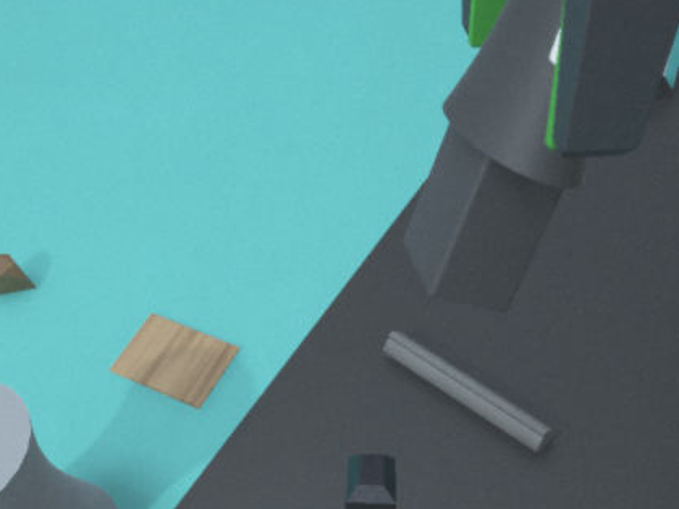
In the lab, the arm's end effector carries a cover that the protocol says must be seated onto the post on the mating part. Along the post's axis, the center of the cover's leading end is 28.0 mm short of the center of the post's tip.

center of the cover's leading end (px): [452, 276]
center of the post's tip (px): [371, 469]
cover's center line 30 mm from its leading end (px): [540, 71]
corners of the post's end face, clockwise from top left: [360, 453], [384, 454], [383, 485], [358, 484]
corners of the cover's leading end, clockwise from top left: [401, 239], [474, 257], [509, 314], [428, 296]
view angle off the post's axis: 58°
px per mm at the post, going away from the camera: 3.8
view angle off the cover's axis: 68°
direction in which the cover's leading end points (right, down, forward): [-0.33, 0.85, 0.41]
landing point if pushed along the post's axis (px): [442, 452]
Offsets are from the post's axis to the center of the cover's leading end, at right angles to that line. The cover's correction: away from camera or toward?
Toward the camera.
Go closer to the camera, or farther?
Closer.
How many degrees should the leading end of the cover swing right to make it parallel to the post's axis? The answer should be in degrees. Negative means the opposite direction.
18
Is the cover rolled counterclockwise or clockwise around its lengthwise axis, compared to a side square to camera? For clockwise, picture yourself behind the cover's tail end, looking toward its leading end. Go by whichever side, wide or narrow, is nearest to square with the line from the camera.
counterclockwise
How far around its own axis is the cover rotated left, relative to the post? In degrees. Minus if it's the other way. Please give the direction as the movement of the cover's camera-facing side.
-13
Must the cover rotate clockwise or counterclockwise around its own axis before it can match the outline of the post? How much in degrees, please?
clockwise, 13°
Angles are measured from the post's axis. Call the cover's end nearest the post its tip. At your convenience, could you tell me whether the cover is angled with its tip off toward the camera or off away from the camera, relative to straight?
Away
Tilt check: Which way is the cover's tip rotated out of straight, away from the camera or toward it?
The tip is rotated 3° away from the camera.
